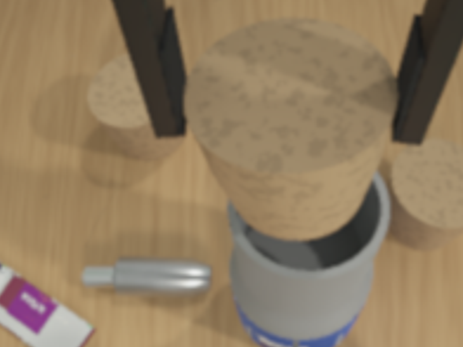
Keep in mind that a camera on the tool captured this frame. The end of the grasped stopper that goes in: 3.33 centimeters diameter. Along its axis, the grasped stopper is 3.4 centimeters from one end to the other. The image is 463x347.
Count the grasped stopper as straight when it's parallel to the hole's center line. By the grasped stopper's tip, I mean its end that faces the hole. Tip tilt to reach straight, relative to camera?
3° away from the camera.
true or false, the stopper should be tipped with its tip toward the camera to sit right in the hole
false
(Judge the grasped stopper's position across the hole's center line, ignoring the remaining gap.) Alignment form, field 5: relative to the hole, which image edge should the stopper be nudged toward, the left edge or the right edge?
Right edge
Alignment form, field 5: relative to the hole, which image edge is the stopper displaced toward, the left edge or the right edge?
Left edge
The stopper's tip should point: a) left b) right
a
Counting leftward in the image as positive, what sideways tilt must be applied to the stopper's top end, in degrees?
-4°
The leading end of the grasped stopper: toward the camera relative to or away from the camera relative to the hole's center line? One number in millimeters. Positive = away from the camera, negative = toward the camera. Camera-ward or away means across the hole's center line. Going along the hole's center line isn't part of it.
0
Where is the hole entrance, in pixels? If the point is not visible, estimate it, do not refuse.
[309, 204]
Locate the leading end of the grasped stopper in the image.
[297, 181]
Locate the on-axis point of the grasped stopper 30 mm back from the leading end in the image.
[290, 102]
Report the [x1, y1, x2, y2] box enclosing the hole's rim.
[236, 144, 380, 270]
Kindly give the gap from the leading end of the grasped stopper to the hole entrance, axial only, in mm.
12 mm
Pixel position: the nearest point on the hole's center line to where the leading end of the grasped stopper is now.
[311, 184]
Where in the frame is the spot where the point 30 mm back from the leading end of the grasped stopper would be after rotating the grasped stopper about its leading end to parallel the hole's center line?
[302, 110]
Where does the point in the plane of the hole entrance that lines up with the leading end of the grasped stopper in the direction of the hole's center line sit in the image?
[295, 202]
